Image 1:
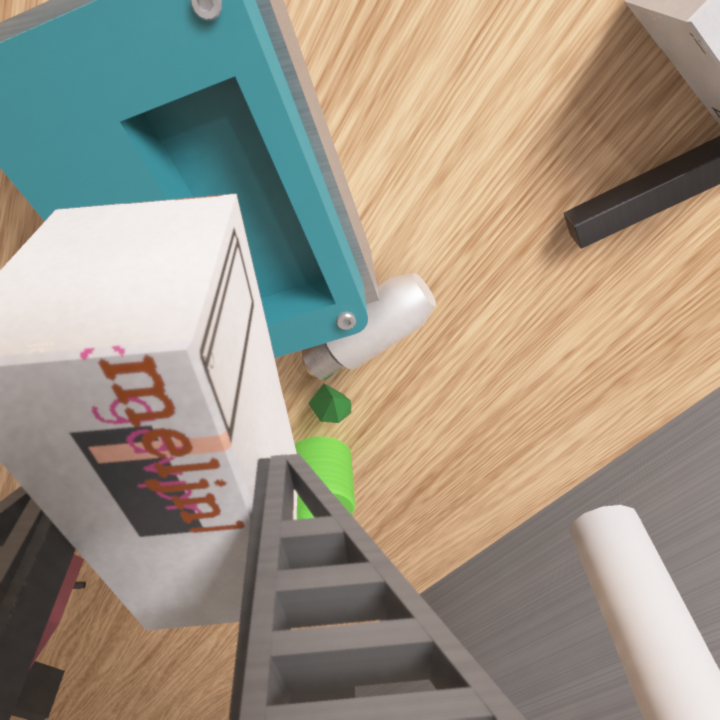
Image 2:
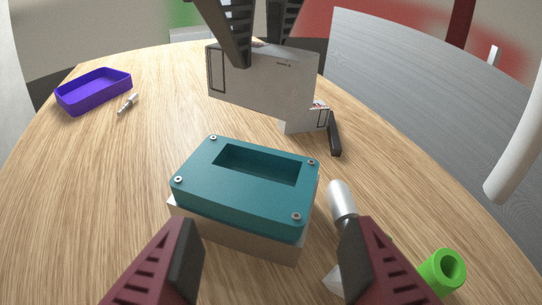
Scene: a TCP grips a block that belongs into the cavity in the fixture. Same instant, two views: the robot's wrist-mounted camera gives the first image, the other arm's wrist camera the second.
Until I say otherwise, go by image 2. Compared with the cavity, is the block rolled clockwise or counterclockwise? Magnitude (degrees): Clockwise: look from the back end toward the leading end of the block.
clockwise, 14°
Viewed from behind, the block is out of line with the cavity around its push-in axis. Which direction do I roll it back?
Counterclockwise
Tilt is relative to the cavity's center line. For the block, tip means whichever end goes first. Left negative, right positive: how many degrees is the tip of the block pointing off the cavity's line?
2°
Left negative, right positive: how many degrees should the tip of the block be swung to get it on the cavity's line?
-2°
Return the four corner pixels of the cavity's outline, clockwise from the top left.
(227,142), (302,161), (294,187), (211,163)
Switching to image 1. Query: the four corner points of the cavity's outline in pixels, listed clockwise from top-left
(119,121), (235,76), (336,303), (249,330)
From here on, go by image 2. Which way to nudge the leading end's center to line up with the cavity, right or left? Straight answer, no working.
right
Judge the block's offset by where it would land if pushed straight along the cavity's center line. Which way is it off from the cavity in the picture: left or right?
Left
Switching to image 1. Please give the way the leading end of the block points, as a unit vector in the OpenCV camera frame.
[-0.06, -0.66, 0.75]
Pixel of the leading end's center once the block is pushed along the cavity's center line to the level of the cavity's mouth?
(235,225)
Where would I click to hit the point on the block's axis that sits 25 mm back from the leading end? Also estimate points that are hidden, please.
(167,506)
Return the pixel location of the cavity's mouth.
(243,226)
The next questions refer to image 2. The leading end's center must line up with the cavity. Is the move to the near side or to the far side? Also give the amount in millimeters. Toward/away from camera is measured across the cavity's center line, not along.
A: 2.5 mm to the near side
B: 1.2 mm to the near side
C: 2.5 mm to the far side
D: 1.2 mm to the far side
D
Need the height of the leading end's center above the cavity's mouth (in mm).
42.7 mm
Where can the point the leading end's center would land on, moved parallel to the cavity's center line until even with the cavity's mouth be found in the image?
(255,164)
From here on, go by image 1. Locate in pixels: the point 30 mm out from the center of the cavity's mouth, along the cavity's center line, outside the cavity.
(226,310)
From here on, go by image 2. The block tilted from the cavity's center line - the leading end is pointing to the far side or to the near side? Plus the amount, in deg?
near side, 1°
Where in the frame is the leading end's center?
(258,101)
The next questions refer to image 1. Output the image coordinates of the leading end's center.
(204,361)
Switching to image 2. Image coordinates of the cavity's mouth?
(257,163)
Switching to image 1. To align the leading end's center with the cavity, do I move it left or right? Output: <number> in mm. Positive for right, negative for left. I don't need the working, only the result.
+1.6
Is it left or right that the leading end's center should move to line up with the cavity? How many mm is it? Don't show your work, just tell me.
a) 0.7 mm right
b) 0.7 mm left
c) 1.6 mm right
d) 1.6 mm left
c
